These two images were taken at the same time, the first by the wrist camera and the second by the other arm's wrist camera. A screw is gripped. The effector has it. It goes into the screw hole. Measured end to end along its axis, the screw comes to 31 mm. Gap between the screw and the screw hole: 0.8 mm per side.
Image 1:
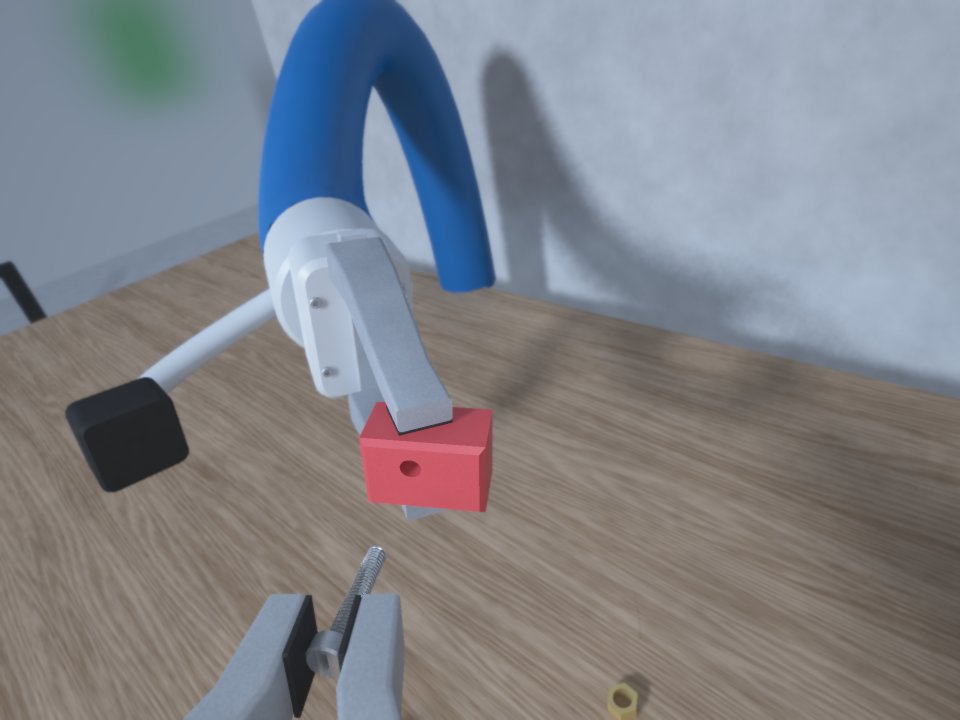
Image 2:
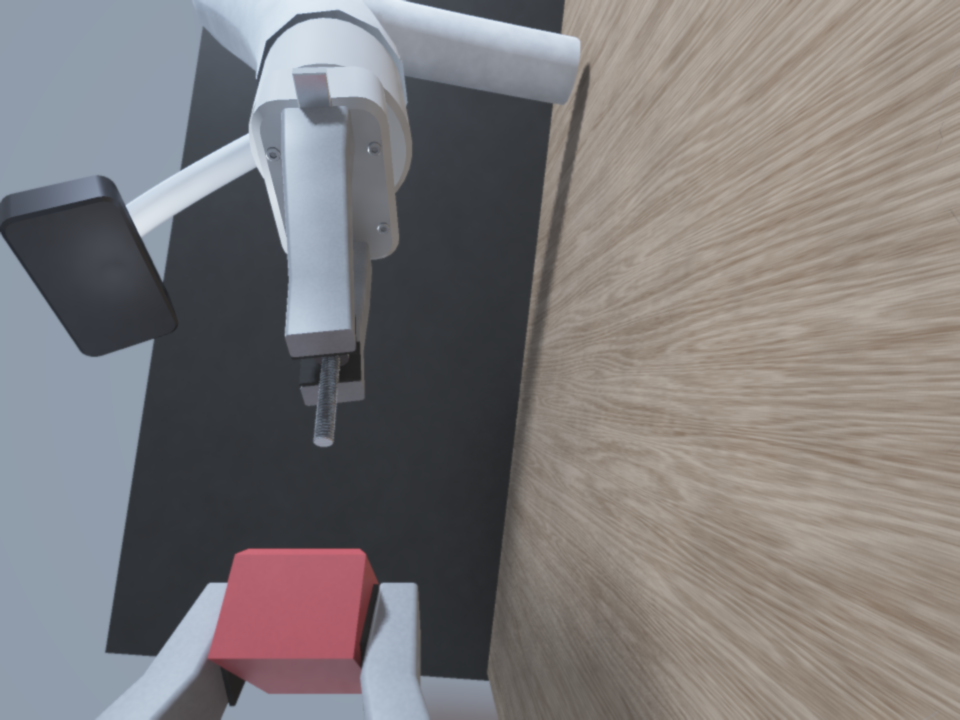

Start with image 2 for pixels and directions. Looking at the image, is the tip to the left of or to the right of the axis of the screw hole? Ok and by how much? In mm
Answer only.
Left, 0.5 mm
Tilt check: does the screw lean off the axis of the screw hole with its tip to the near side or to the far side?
Far side
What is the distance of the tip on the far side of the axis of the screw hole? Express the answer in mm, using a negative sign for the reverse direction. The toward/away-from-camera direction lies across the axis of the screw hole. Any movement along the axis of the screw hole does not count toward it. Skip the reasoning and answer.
-0.7
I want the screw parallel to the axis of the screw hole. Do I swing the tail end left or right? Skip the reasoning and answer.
Right
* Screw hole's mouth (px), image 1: (410, 468)
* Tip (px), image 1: (377, 553)
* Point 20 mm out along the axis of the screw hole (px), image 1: (393, 519)
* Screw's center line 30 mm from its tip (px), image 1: (327, 662)
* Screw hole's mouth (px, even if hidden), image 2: (300, 571)
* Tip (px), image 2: (323, 442)
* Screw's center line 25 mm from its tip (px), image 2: (331, 361)
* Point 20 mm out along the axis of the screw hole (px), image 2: (316, 487)
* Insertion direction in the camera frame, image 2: [0.00, 0.78, -0.62]
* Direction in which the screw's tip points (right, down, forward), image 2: [0.07, 0.82, -0.57]
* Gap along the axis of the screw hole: 31.9 mm
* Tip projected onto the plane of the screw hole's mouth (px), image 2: (298, 570)
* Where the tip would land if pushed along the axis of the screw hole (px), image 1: (407, 467)
